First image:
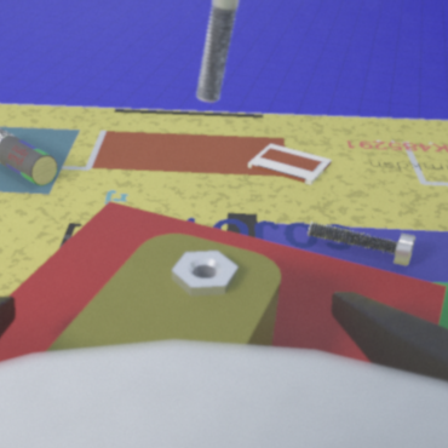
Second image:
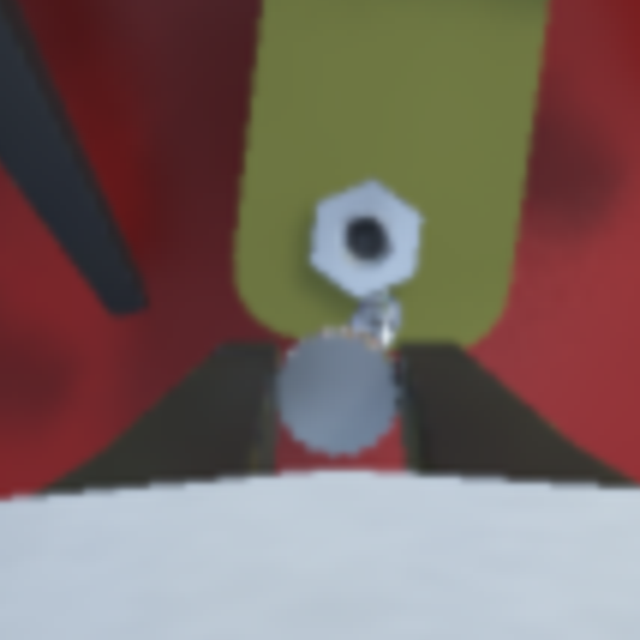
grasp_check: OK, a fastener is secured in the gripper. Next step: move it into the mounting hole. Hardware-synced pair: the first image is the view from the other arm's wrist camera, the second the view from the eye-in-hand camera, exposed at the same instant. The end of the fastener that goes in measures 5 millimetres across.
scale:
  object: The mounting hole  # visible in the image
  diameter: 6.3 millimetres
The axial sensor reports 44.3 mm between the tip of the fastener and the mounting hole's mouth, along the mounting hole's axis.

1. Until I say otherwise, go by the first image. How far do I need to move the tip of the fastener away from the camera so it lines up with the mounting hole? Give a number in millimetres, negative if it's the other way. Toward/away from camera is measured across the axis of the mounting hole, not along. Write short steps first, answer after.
Tip at (207, 97), mounting hole at (205, 268)
Gap along the axis ≈ 44.3 mm
Pushed straight in, it lands at (202, 267)
Its miss has a component of 1.2 px away from the camera
Scale that way ≈ 2.36 px/mm
Offset = 1.2 / 2.36 = 0.5 mm
So: -0.5
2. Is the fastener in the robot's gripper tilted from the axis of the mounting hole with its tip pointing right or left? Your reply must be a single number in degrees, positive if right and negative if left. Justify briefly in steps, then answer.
Tip at (207, 97)
10 mm back along its center line: (216, 49)
If it were straight, that would be at (209, 48)
The difference has a component of 7.3 px right
At about 5.03 px/mm, that's 7.3 / 5.03 = 1.5 mm
Its tail end leans asin(1.5 / 10) = 9° that way, so its tip points left
So: -9
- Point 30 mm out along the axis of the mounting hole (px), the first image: (208, 160)
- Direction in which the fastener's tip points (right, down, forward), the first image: [-0.15, 0.74, 0.65]
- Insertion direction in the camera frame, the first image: [-0.01, 0.78, 0.63]
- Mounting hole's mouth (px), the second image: (366, 239)
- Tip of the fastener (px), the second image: (380, 312)
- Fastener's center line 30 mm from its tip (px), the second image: (343, 382)
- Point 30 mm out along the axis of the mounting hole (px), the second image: (370, 284)
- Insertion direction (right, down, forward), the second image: [-0.01, -0.23, 0.97]
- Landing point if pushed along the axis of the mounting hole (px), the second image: (371, 241)
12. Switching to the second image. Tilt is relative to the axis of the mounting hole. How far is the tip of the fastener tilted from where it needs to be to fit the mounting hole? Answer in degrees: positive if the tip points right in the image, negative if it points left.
+9°
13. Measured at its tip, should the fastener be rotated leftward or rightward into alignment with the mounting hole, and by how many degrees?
Leftward, 9°
